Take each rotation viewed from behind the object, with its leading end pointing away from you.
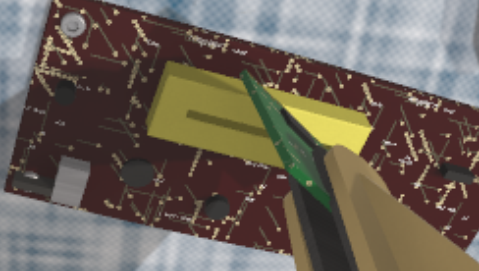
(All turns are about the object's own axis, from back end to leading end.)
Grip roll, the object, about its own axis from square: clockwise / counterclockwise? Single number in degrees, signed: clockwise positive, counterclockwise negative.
8.8
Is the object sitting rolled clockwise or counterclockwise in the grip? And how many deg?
Clockwise, 8.8 degrees
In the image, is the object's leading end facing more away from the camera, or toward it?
Away
